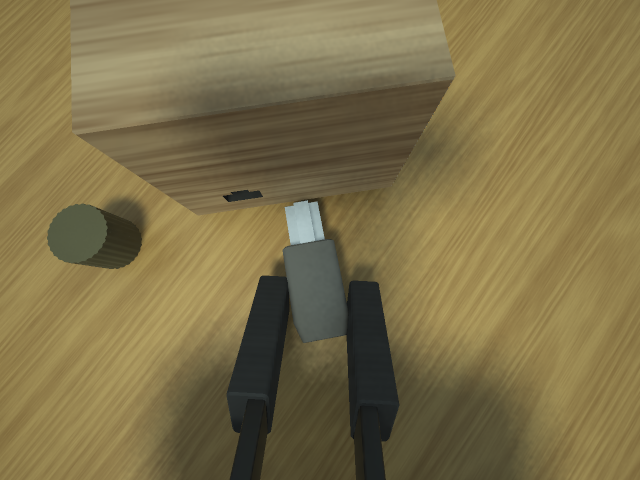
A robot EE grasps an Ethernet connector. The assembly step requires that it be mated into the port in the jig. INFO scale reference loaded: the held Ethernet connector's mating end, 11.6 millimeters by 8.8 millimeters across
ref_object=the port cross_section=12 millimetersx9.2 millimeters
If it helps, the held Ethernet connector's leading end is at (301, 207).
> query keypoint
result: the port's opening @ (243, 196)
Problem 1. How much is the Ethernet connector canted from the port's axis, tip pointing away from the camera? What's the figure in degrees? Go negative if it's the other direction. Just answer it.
+8
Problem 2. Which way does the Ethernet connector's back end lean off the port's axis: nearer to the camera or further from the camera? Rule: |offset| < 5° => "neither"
Nearer
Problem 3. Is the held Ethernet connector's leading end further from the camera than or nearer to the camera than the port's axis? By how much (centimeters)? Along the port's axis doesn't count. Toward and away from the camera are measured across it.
Further, 0.77 cm
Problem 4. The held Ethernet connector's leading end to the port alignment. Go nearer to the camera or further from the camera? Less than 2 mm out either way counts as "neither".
Nearer
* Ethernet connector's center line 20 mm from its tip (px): (311, 260)
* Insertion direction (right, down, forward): [-0.15, -0.97, 0.18]
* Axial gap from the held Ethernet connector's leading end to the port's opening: 0.39 cm
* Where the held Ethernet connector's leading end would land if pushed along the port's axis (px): (300, 197)
